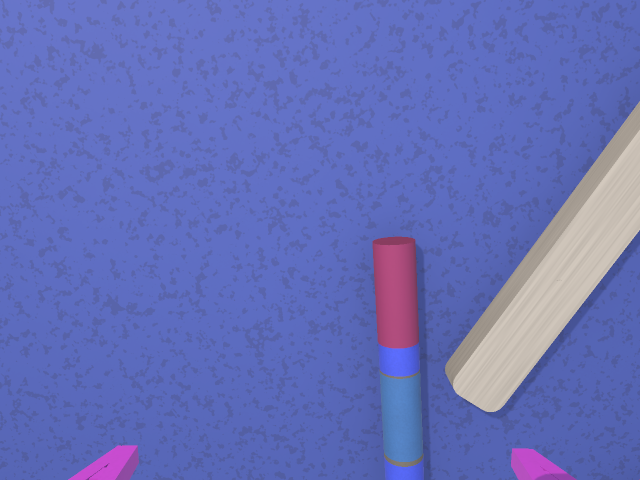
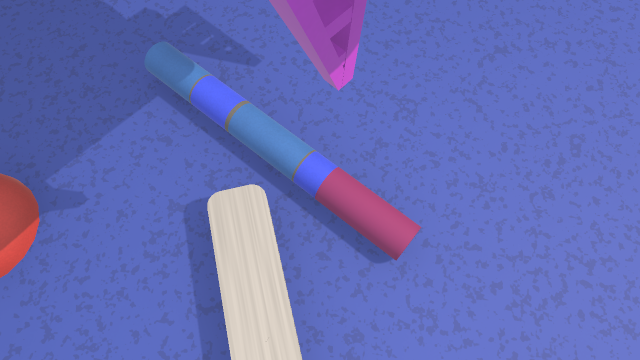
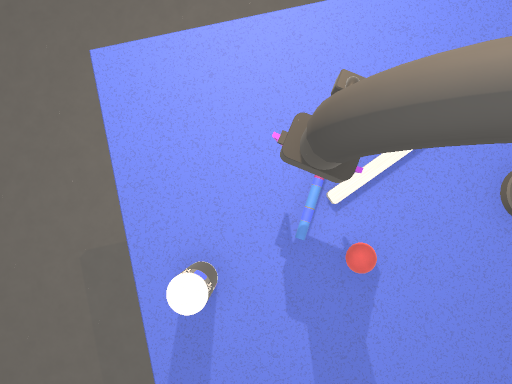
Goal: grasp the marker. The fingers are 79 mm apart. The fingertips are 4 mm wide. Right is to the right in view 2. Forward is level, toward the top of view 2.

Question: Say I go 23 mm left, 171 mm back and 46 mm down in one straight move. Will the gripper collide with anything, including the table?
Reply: No.
